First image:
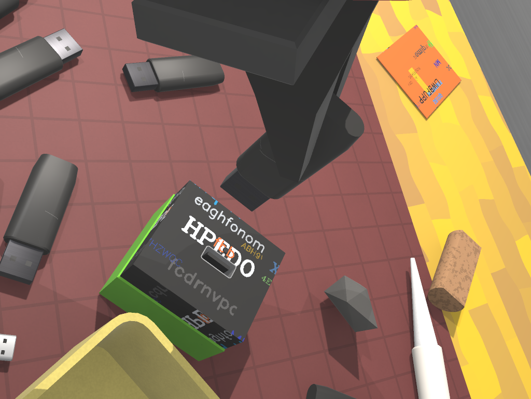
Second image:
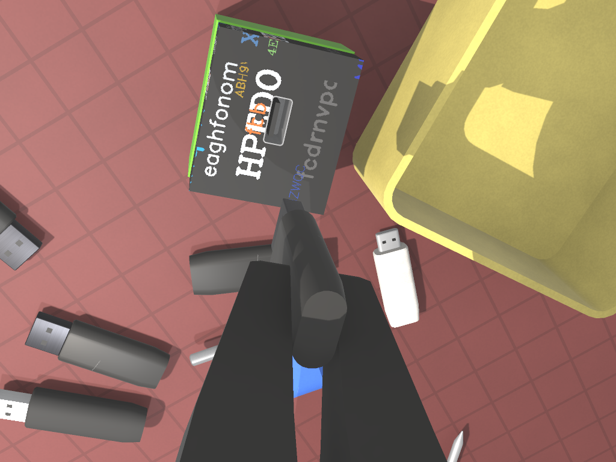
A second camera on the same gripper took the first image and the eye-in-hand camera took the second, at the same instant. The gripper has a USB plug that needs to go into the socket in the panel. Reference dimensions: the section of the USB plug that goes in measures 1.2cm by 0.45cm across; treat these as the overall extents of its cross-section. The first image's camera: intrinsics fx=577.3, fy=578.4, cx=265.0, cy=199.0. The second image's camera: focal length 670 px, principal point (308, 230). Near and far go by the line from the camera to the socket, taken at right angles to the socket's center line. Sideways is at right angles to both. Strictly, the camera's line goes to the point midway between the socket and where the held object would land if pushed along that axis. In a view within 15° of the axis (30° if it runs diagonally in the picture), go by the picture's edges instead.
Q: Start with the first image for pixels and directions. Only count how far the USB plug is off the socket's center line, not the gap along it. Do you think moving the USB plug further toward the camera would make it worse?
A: Yes

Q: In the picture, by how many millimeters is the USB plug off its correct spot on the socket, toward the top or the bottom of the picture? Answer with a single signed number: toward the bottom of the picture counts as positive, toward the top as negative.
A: -14 mm
